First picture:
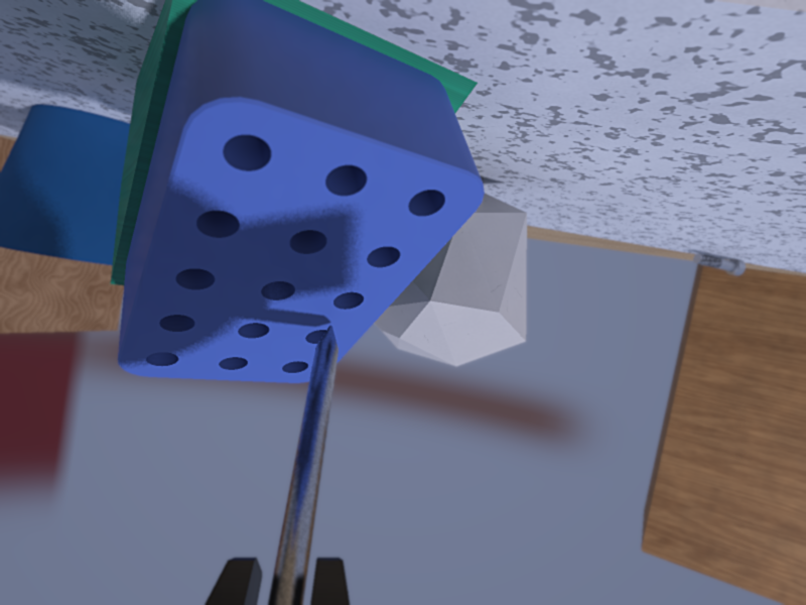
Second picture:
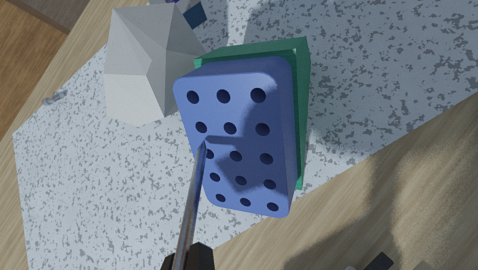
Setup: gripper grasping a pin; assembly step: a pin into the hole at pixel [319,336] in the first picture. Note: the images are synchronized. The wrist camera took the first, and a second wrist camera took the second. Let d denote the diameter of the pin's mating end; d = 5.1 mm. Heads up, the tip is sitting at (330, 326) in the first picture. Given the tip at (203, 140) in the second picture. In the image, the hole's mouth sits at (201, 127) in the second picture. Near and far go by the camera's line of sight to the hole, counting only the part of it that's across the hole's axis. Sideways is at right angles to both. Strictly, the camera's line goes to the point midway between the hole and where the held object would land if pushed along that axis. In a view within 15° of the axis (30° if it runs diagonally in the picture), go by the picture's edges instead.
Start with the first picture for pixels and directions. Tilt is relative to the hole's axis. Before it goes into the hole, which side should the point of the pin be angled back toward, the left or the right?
It should be angled back toward the left.
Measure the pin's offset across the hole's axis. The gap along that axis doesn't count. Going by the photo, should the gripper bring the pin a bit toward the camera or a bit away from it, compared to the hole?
A bit away from the camera, 6 mm.
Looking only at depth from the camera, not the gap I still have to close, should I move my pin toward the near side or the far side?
Toward the far side.
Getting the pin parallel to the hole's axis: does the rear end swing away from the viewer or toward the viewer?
away
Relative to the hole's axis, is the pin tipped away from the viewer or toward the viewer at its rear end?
toward
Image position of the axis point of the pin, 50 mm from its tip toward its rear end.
(296, 535)
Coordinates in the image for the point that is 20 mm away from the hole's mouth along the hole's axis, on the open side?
(330, 413)
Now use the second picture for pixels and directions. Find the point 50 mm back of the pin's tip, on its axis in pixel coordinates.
(186, 232)
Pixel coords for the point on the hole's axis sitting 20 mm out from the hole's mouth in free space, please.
(178, 148)
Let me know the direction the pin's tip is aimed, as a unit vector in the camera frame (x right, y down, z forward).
[0.00, -0.63, 0.78]
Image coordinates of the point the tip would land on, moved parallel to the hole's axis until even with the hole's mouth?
(205, 139)
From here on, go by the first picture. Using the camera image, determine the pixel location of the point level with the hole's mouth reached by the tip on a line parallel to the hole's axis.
(330, 321)
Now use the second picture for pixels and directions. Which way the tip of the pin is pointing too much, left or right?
It points too much to the left.
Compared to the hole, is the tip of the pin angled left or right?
Left.
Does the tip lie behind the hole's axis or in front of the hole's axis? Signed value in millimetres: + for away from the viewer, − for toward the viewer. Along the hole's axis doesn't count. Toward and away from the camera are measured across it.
4
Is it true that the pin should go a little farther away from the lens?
No
